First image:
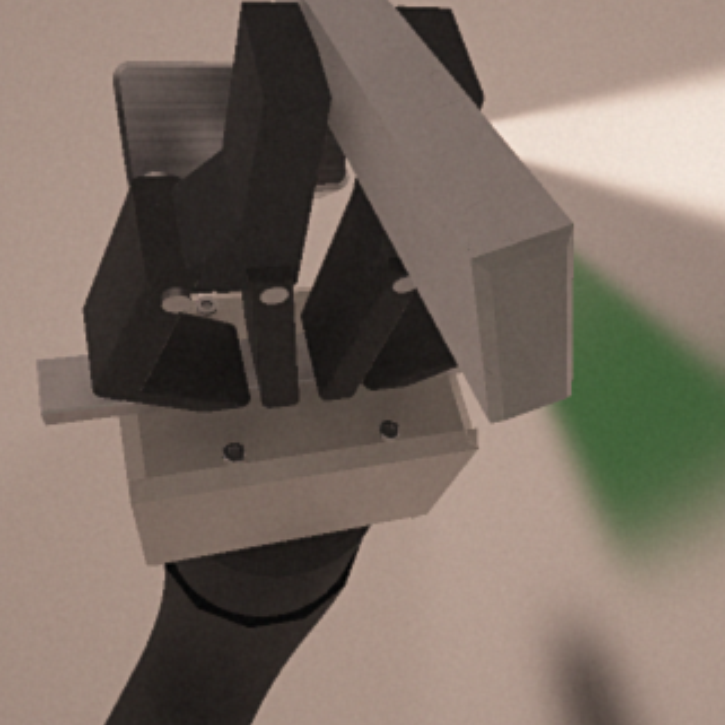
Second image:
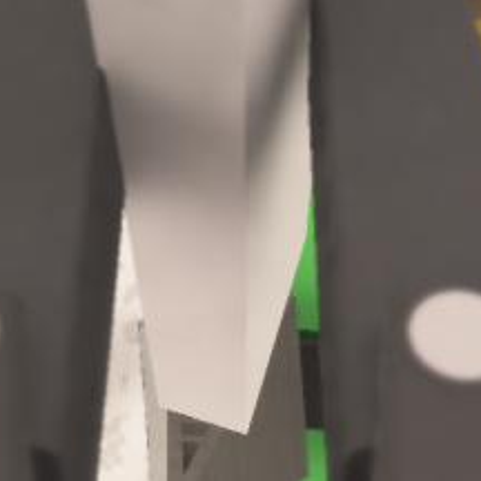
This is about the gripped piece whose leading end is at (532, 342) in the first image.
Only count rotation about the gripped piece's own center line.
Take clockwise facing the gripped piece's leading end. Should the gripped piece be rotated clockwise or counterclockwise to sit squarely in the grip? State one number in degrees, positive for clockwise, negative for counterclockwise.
+17.2
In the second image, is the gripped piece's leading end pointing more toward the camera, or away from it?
Away
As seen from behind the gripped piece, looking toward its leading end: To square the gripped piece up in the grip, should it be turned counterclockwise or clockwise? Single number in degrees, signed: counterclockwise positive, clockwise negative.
+17.2
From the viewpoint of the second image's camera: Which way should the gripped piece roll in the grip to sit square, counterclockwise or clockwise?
Counterclockwise
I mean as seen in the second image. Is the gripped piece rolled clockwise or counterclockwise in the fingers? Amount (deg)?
17.2° clockwise
